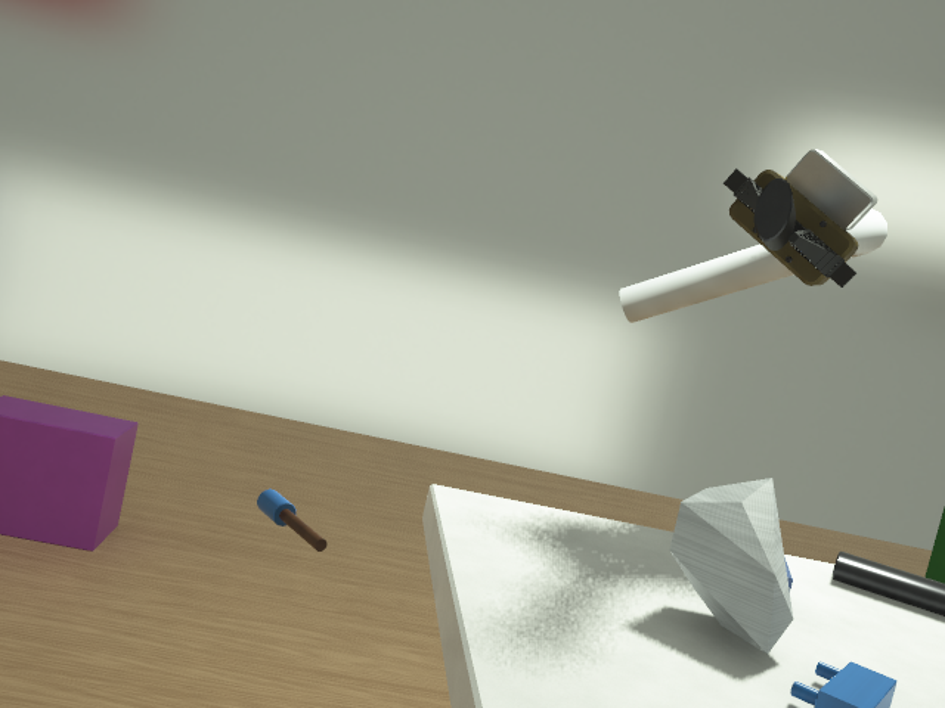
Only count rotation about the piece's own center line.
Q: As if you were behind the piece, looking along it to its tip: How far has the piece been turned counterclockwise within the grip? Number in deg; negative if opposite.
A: -31
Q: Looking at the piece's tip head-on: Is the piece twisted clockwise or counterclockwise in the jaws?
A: Counterclockwise
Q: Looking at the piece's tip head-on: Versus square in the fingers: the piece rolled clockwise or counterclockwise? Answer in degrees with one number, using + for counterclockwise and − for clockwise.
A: 31
